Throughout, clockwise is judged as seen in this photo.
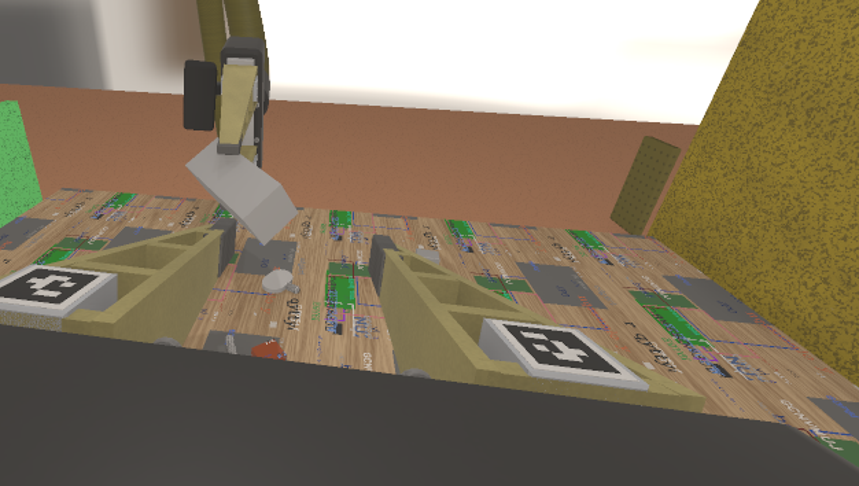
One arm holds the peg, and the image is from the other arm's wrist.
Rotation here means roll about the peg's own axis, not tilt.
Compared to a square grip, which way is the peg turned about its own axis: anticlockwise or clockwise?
Anticlockwise
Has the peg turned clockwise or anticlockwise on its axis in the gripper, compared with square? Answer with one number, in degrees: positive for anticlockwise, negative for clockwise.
30
